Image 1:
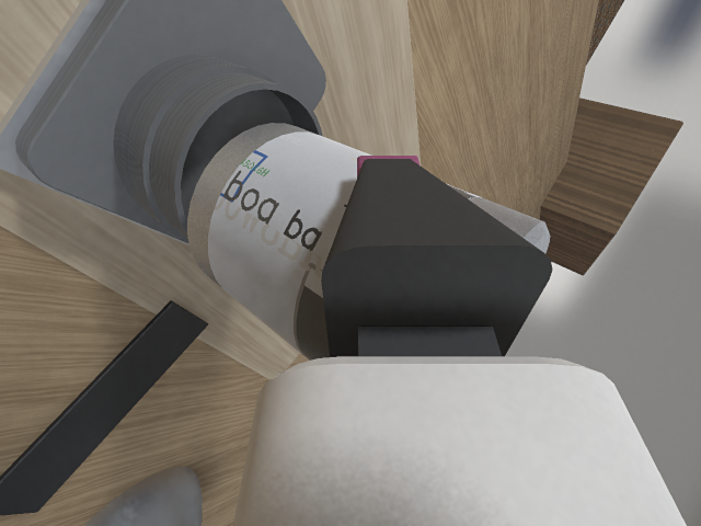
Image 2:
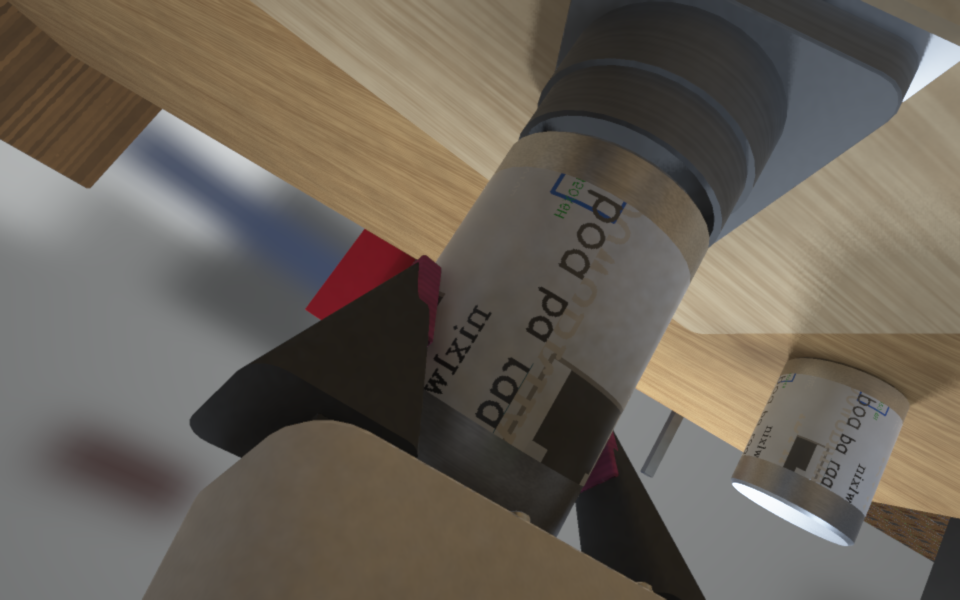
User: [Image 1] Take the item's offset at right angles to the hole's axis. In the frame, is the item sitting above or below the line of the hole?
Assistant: Below
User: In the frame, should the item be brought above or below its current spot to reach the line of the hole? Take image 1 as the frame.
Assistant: Above
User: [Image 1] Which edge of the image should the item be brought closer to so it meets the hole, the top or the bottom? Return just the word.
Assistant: top
